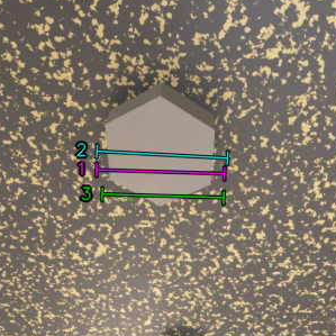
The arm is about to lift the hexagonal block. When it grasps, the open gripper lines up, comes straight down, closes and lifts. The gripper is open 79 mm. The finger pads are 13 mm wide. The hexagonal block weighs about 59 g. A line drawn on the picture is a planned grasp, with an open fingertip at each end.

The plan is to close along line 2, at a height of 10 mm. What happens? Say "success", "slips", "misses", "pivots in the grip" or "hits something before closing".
success
